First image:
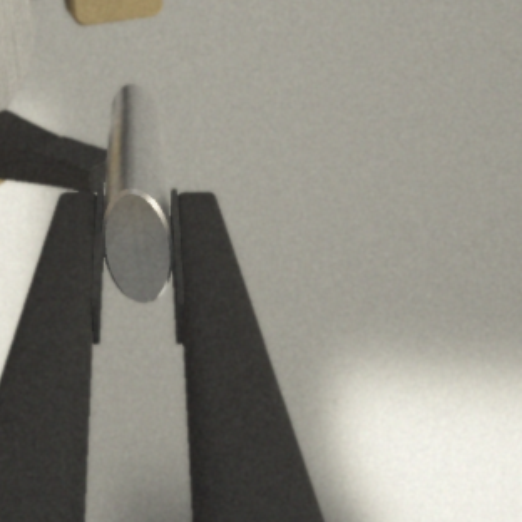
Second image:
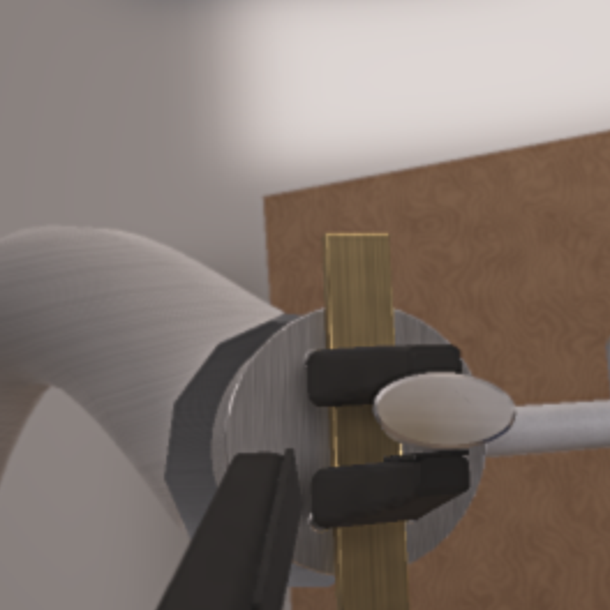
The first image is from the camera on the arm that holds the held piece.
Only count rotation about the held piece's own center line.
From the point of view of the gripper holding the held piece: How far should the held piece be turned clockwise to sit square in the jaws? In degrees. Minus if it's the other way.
7

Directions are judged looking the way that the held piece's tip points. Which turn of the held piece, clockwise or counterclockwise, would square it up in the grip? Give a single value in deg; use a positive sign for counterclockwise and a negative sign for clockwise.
-7
